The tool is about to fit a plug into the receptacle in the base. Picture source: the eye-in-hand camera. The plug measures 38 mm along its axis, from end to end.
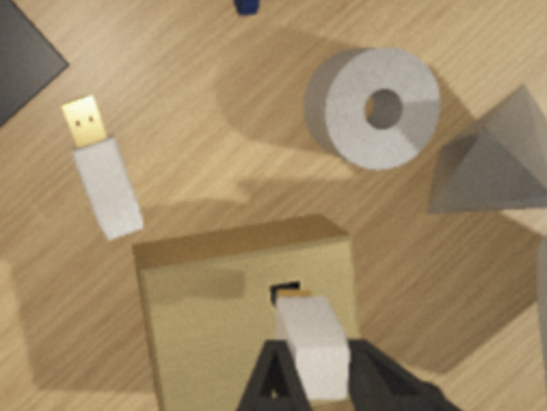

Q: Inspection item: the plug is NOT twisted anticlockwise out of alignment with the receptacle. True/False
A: True

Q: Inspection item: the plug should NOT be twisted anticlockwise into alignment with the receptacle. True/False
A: False

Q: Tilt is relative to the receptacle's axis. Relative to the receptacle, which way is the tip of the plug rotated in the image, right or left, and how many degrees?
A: Right, 8 degrees

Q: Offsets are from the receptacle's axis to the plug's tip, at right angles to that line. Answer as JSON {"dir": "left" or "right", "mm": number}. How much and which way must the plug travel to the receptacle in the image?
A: {"dir": "right", "mm": 1.0}
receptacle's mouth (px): (285, 296)
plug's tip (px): (292, 302)
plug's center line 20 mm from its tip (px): (306, 336)
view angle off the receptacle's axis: 25 deg
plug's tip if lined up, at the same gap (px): (296, 309)
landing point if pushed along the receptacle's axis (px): (282, 290)
